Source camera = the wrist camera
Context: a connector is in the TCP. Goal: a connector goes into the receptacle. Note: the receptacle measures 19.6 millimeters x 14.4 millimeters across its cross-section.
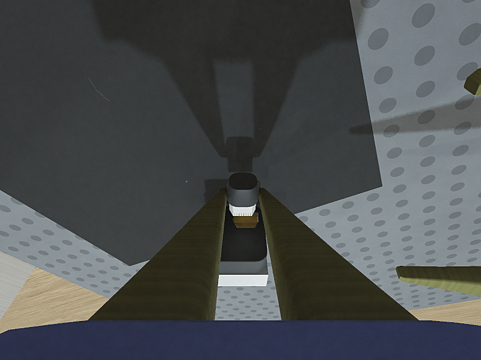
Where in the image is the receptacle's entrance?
[245, 219]
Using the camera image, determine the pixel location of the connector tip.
[242, 208]
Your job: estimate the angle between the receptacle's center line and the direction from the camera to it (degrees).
38
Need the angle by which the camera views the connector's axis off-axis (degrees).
35
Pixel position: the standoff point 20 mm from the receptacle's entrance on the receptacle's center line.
[246, 203]
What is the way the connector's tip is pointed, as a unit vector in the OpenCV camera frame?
[0.00, 0.67, 0.75]
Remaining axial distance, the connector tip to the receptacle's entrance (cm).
1.60 cm
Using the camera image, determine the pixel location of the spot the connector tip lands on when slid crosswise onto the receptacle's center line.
[246, 206]
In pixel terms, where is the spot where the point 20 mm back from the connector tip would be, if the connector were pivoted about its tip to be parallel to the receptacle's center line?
[242, 189]
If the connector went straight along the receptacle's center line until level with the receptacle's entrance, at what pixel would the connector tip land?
[242, 221]
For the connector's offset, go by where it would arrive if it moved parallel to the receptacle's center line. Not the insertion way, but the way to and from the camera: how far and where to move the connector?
1.9 mm farther from the camera
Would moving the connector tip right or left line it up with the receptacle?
Right
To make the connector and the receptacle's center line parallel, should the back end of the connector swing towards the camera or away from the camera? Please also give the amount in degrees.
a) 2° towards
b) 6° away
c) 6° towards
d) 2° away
b
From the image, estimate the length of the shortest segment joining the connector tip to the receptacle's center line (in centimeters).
0.35
